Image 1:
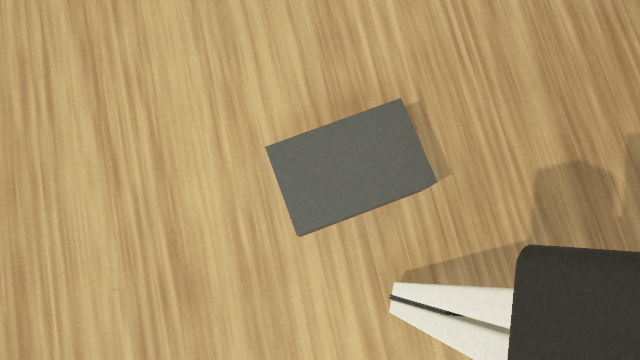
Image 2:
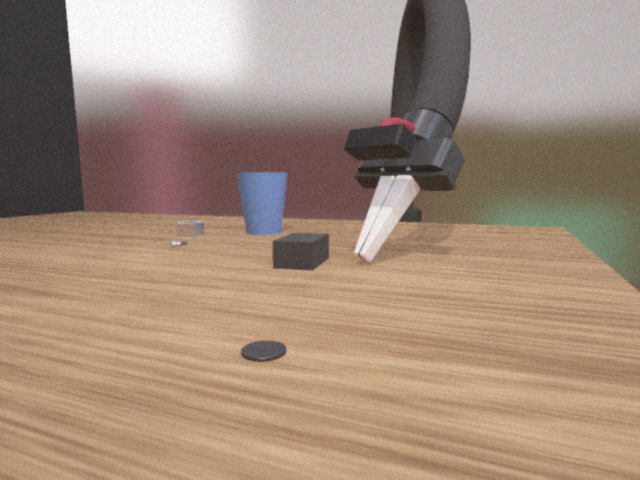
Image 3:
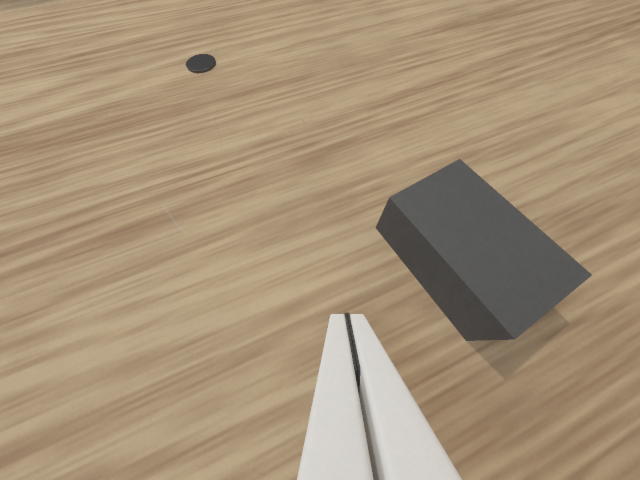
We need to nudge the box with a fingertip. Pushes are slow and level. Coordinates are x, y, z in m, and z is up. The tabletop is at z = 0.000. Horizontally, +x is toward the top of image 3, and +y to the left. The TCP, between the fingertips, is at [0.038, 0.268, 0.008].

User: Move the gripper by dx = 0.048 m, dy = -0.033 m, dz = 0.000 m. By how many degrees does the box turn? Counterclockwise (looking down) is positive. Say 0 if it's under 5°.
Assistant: -25

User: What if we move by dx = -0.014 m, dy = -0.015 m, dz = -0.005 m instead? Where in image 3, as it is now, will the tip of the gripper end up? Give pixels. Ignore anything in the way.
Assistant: [383, 364]
